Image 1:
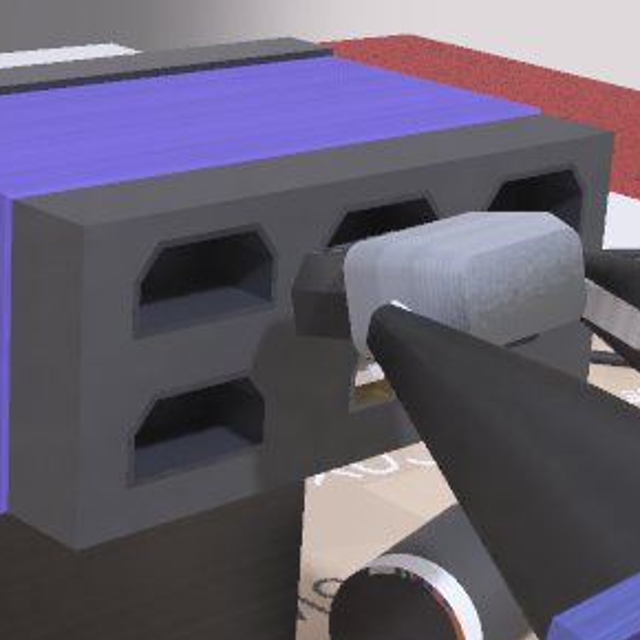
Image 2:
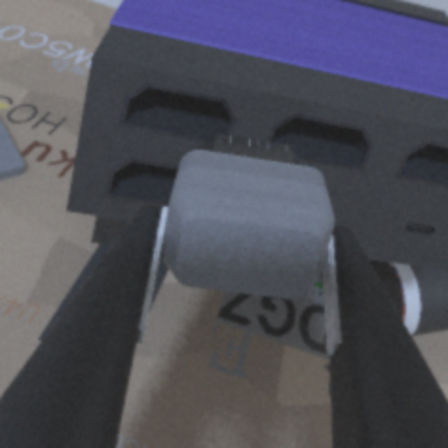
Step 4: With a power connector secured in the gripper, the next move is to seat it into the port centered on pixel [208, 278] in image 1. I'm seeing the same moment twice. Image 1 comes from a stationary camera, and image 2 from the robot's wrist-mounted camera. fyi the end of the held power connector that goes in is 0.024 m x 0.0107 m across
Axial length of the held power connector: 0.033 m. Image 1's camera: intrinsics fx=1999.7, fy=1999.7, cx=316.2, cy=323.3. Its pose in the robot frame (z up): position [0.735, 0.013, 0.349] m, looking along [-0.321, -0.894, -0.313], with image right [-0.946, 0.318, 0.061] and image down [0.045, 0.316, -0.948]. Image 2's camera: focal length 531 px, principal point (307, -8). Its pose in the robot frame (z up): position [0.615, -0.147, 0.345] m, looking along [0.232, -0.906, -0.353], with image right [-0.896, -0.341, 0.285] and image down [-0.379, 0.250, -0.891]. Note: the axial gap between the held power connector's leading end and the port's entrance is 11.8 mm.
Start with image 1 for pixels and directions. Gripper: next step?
Swing the power connector's tail end 11° toward the bottom of the picture and 7° away from the viewer, pivoting on its leading end. Roll it 3° clockwise, as seen from its tail end. Move the power connector 6.9 mm toward the bottom of the picture and 15.5 mm toward the viewer. Then slide it straight in.
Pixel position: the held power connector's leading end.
(353, 279)
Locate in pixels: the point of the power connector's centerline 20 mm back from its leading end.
(454, 284)
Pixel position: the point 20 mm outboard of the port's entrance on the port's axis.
(306, 315)
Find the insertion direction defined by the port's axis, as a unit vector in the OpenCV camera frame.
[-0.69, -0.27, 0.67]
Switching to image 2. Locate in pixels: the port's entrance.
(180, 114)
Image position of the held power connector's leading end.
(249, 160)
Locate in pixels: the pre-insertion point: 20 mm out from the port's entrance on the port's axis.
(166, 173)
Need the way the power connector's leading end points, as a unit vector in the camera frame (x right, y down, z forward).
[-0.11, -0.17, 0.98]
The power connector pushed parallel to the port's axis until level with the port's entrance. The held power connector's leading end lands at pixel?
(250, 127)
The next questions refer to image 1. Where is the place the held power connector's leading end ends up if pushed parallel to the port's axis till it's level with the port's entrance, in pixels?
(296, 259)
